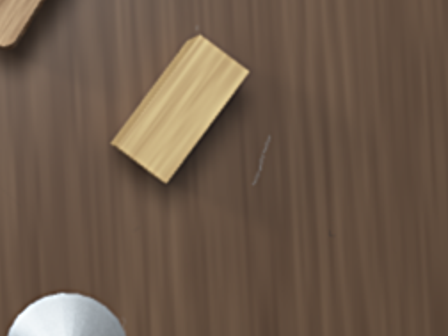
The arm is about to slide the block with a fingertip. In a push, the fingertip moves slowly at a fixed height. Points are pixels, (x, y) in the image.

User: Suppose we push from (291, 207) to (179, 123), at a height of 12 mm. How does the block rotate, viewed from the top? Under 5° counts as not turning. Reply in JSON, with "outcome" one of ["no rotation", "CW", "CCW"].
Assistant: {"outcome": "CW"}
